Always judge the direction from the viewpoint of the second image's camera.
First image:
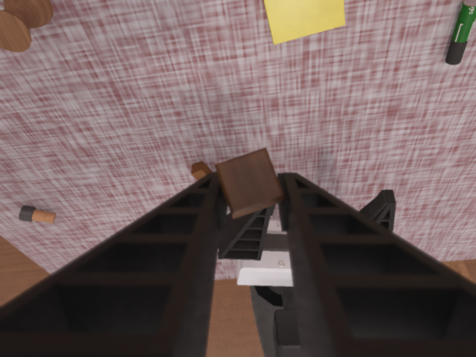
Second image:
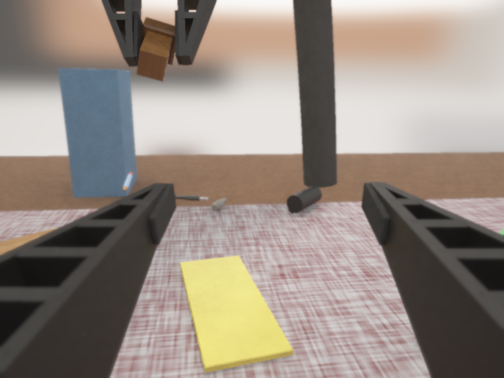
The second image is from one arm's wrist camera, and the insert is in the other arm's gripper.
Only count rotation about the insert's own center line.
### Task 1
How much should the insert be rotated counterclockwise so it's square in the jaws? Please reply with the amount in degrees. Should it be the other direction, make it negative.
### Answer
19.1

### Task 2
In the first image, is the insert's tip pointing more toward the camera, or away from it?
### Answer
Away

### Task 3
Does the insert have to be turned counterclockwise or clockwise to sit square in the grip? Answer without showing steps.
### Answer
Counterclockwise
